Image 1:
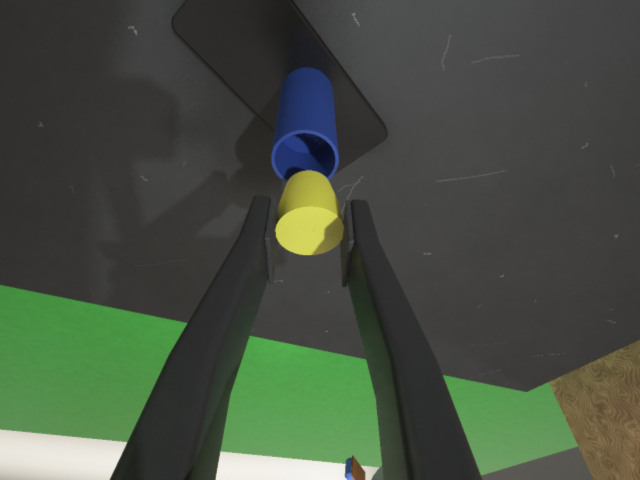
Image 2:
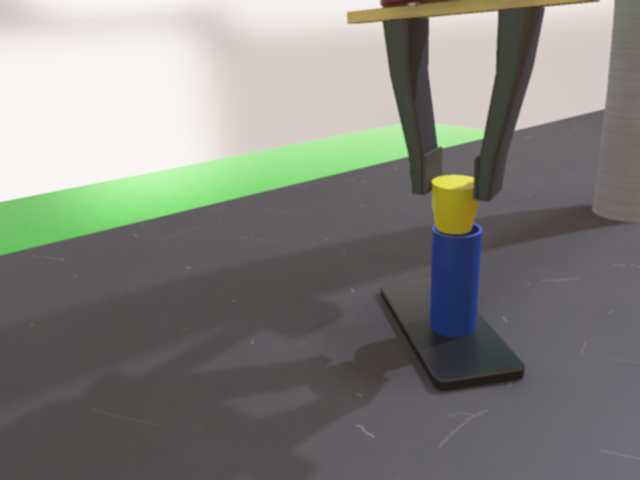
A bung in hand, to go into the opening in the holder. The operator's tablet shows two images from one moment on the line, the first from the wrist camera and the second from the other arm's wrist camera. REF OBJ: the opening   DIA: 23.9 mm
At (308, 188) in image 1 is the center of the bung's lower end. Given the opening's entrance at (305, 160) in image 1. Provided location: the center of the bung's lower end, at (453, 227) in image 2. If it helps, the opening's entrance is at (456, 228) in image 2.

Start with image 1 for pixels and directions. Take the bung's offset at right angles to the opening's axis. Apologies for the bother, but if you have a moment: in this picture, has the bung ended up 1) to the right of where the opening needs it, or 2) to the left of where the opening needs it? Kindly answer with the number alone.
1
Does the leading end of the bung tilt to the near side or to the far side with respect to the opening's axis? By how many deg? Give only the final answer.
near side, 1 degree
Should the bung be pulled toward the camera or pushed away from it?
pulled
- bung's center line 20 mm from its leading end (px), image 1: (309, 223)
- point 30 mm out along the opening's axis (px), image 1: (303, 211)
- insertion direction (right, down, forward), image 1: [-0.01, -0.72, 0.70]
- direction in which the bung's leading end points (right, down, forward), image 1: [-0.05, -0.73, 0.69]
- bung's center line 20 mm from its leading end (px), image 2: (456, 191)
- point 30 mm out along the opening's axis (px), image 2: (459, 175)
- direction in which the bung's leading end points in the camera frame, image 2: [0.04, 0.92, 0.40]
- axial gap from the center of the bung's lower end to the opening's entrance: 4.4 mm
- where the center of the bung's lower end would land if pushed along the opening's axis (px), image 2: (453, 235)
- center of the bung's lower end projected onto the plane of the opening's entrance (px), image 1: (308, 182)
